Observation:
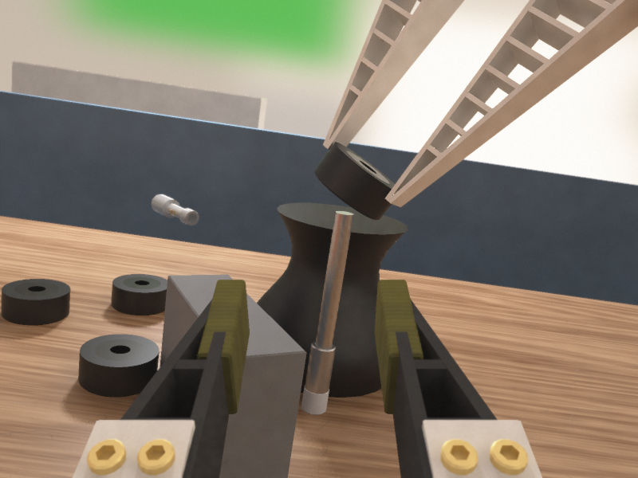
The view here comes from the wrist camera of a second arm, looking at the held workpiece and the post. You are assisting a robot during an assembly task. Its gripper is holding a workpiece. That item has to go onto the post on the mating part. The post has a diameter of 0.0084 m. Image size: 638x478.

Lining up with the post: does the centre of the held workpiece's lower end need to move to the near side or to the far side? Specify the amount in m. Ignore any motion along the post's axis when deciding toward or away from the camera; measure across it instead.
Hard to tell from this view: somewhere between 0.0010 m to the near side and 0.0100 m to the far side. I'd look again from closer, or from another side.
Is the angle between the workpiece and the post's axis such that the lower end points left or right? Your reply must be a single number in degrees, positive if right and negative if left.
-28
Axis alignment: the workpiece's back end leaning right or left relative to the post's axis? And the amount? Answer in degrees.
28 degrees right
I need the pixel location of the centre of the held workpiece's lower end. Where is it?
(346, 195)
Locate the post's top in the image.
(344, 213)
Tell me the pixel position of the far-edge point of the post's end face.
(344, 211)
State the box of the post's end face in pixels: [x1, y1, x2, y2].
[335, 210, 353, 215]
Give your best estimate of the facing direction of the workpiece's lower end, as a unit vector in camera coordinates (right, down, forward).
[-0.59, 0.77, 0.25]
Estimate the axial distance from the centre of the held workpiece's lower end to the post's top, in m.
0.0085
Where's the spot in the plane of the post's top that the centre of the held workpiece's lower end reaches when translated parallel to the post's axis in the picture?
(343, 213)
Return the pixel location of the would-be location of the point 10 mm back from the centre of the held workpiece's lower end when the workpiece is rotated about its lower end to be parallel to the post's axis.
(350, 173)
